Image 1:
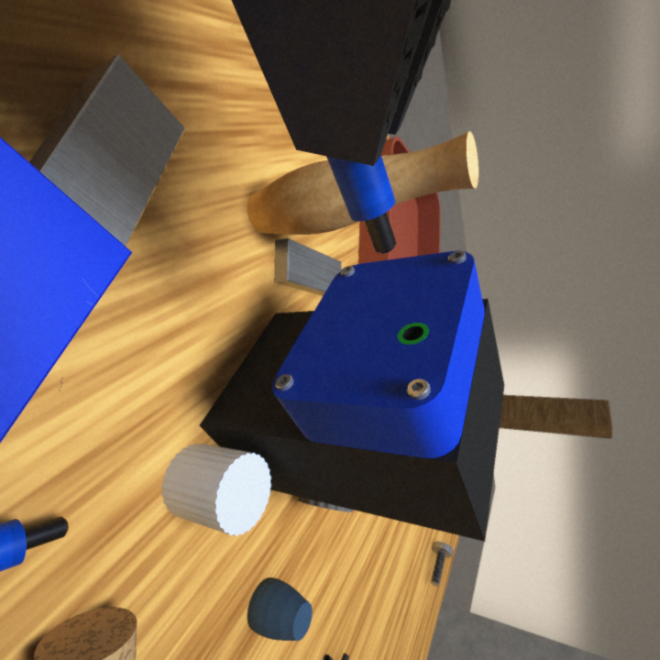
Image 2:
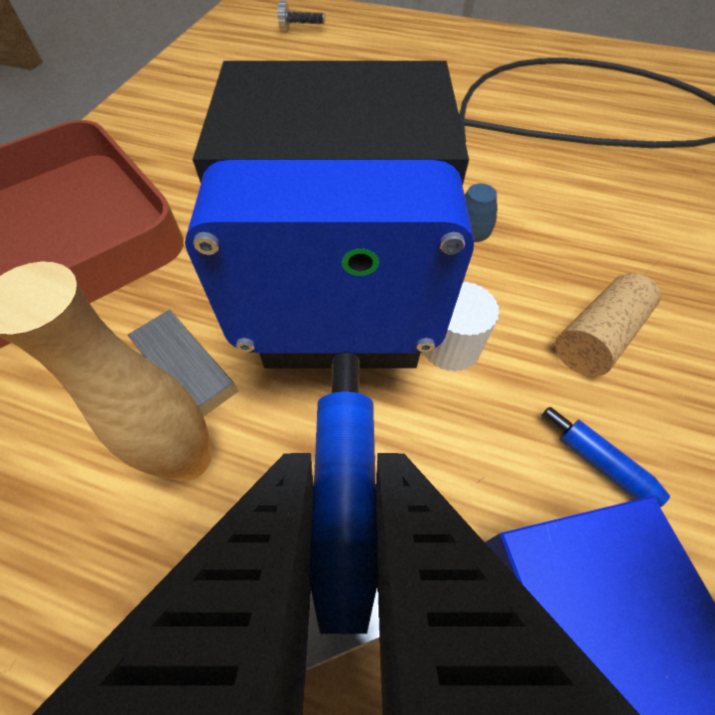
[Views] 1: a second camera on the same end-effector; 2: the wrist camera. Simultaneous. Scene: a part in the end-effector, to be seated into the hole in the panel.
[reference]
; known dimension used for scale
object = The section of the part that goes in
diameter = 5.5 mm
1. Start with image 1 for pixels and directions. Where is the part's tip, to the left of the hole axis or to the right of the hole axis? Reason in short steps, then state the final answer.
Leading end at (386, 248), hole at (412, 333)
Gap along the axis ≈ 25.8 mm
Pushed straight in, it lands at (413, 325)
Its miss has a component of 3.0 px to the right
Scale that way ≈ 3.62 px/mm
Offset = 3.0 / 3.62 = 0.8 mm
So: right
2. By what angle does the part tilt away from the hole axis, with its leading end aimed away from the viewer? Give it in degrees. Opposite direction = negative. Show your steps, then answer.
If it were straight, the part would be seen about 62° from end-on
It's seen about 62° from end-on
Its back end leans 62 - 62 = 0°
So: 0
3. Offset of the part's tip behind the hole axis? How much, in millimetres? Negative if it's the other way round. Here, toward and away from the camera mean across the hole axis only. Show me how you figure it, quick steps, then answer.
Image 1: leading end at (386, 248), hole at (412, 333)
Image 2: leading end at (345, 356), hole at (360, 262)
Let g be the gap along the axis, d the offset away from image 1's camera, and s the offset to the right in image 1
s ≈ 0.8 mm
In image 1 it looks 21.8 mm out along the axis: 0.77 g + 0.64 d = 21.8
In image 2 it looks -3.2 mm across the axis (right is positive): -0.91 d - 0.42 s = -3.2
Solving: g = 25.7 mm, d = 3.1 mm
So: 3.1
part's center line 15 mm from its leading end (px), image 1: (366, 192)
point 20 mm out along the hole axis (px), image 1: (392, 275)
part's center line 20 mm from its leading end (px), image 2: (345, 449)
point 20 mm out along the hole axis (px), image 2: (361, 331)
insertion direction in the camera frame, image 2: [0.00, -0.86, 0.51]
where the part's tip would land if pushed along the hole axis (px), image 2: (346, 264)
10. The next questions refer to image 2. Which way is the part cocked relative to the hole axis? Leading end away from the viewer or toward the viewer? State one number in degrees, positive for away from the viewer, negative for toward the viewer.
0
